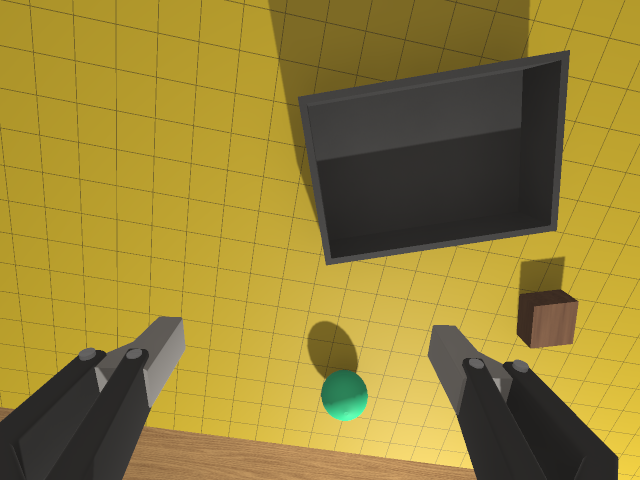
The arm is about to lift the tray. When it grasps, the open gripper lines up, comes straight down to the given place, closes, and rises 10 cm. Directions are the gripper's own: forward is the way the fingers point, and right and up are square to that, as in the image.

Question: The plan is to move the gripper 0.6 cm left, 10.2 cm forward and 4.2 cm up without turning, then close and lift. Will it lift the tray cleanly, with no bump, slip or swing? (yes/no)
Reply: yes

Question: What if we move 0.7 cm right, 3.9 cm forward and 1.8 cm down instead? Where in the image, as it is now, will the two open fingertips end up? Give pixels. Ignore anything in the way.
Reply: (226, 320) and (414, 326)

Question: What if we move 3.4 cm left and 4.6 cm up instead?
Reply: (80, 223) and (358, 233)
